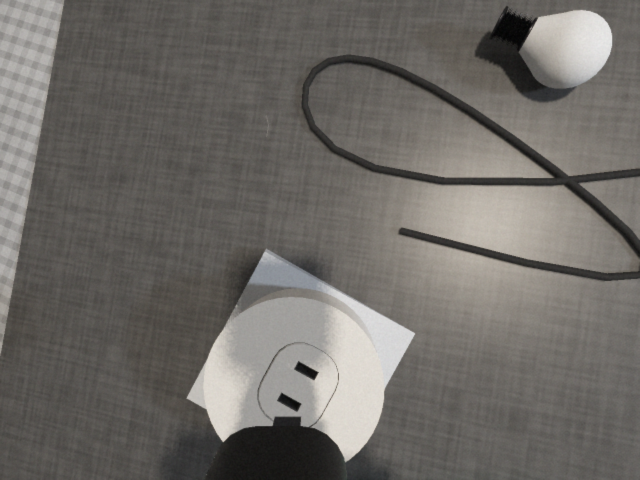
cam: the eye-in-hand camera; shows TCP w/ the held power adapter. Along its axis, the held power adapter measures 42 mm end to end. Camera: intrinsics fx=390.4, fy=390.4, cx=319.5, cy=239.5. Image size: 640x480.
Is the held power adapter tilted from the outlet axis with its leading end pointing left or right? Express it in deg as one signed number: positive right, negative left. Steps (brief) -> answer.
Leading end at (288, 445)
10 mm back along its center line: (284, 471)
If it were straight, that would be at (282, 470)
The difference has a component of 2.1 px right
At about 4.7 px/mm, that's 2.1 / 4.7 = 0.4 mm
Its back end leans asin(0.4 / 10) = 2° that way, so its leading end points left
Answer: -2

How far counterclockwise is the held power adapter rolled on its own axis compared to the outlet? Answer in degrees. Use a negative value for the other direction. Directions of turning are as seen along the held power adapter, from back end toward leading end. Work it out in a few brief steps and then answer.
Across its leading end, its midline runs from (274, 445) to (301, 445)
Matched to the outlet, that would run from (276, 439) to (299, 451)
So it's rolled about 28° counterclockwise
Answer: +28

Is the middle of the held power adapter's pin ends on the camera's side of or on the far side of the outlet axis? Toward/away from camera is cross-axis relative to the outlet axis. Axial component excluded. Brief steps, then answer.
Leading end at (288, 445), outlet at (297, 386)
Gap along the axis ≈ 43.5 mm
Pushed straight in, it lands at (303, 377)
Its miss has a component of 10.0 px towards the camera
Scale that way ≈ 2.83 px/mm
Offset = 10.0 / 2.83 = 3.5 mm
Answer: camera's side

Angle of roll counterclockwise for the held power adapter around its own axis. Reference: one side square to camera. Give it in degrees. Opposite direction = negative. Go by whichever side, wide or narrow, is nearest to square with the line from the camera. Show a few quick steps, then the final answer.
Across its leading end, its midline runs from (274, 445) to (301, 445)
Square to the camera, that would run from (275, 443) to (301, 447)
So it's rolled about 8° counterclockwise
Answer: +8

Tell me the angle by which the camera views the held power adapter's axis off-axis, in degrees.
29 degrees

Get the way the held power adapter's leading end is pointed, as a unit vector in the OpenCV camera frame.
[0.00, -0.02, 1.00]

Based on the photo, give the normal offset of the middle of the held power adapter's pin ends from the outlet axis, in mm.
3.8 mm
